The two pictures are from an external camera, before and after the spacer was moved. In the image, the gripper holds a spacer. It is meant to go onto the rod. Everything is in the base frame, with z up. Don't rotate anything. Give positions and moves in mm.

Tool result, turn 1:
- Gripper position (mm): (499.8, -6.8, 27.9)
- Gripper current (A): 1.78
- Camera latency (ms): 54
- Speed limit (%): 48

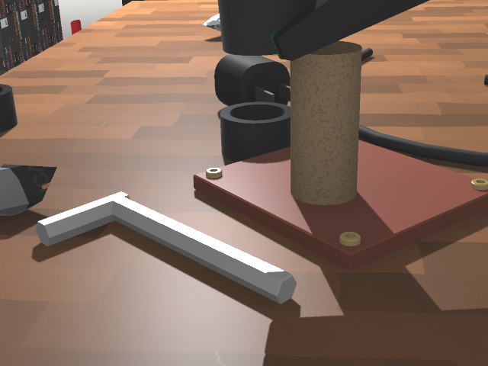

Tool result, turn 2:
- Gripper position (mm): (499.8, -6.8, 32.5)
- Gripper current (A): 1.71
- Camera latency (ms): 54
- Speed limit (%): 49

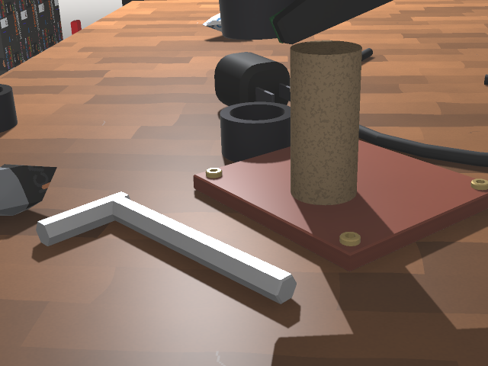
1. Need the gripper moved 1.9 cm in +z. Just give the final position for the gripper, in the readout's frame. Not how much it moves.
(499.8, -6.8, 51.5)
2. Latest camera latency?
54 ms
